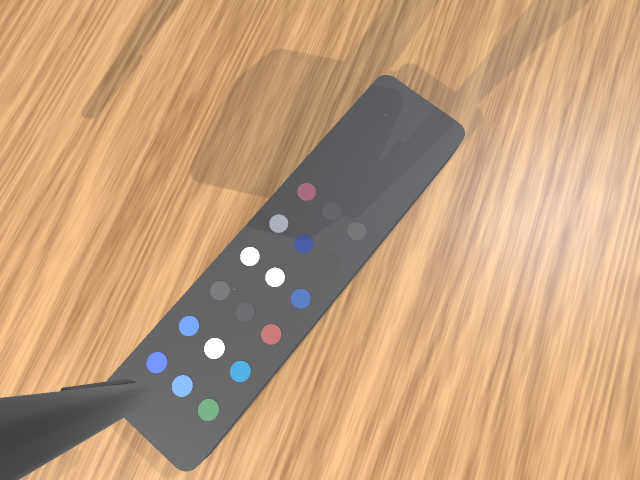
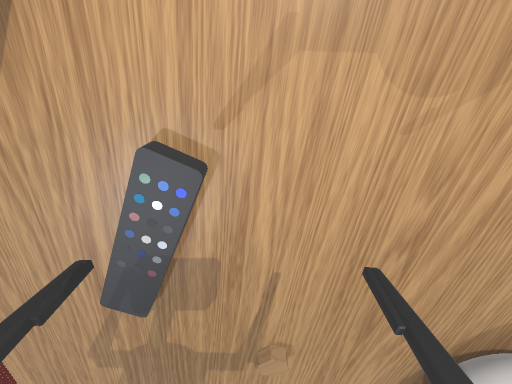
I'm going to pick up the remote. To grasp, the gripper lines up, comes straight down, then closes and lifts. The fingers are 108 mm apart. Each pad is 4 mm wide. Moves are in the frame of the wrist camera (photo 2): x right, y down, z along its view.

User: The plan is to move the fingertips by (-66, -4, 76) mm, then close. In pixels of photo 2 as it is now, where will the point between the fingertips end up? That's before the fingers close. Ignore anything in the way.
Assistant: (153, 226)

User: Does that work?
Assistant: Yes
